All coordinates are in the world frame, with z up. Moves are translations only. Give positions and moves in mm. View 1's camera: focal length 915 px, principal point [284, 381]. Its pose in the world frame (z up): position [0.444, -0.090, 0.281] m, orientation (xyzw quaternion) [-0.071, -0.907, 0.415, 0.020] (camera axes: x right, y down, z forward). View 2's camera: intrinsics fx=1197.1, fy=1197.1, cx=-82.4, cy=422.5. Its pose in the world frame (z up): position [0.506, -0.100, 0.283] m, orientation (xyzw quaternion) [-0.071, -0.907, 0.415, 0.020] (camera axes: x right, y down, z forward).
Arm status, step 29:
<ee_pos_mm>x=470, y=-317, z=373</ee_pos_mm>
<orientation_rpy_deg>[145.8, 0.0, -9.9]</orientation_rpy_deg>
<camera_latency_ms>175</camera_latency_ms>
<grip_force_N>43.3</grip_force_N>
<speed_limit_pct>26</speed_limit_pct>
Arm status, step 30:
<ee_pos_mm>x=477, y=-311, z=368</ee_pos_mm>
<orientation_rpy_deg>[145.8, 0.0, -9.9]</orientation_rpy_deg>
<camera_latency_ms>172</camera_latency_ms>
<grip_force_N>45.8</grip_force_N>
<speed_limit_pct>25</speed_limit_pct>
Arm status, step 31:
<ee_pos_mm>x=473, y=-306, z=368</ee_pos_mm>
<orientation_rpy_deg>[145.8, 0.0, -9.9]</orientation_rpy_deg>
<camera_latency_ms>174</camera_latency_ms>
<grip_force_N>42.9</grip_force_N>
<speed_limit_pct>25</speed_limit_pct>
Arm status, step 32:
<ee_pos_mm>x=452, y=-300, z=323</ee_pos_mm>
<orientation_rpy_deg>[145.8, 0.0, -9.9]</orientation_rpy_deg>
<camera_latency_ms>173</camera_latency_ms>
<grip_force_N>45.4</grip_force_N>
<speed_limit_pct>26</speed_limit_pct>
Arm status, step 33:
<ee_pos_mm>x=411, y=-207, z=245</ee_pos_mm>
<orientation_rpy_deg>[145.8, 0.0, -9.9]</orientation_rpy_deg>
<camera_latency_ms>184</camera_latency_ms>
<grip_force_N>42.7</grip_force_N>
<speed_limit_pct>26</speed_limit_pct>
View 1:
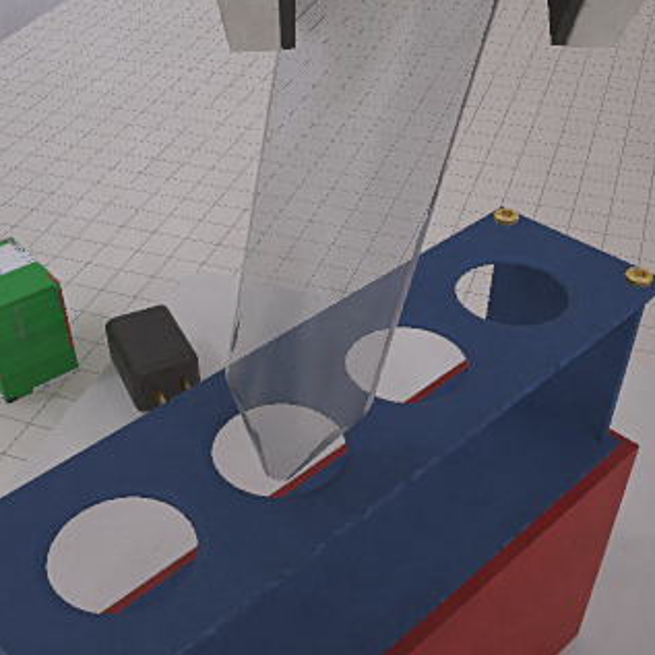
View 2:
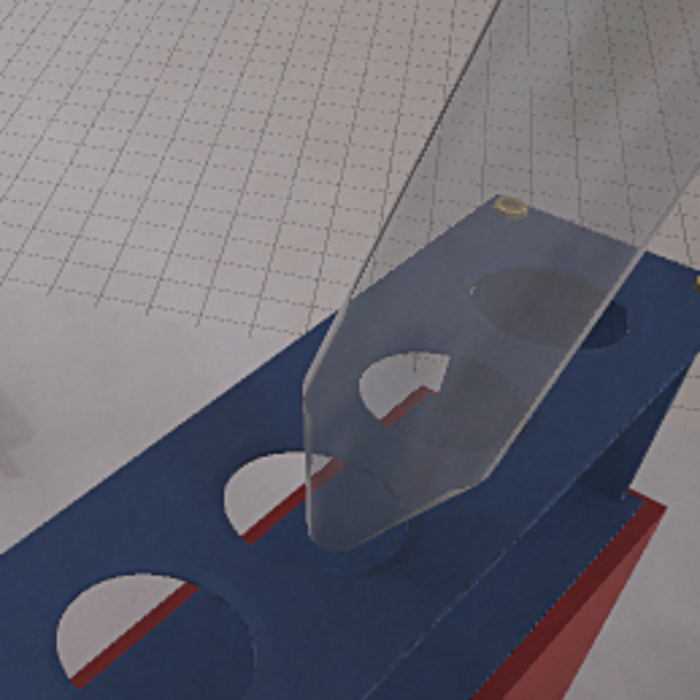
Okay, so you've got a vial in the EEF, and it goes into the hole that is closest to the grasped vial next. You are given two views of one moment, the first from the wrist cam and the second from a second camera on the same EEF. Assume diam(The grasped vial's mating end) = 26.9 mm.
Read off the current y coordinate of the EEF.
-207 mm

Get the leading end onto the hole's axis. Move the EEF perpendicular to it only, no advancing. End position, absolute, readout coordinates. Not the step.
x=410, y=-214, z=245

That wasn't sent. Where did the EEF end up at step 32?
x=452, y=-300, z=323

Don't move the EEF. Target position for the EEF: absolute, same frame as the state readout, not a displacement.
x=411, y=-207, z=245
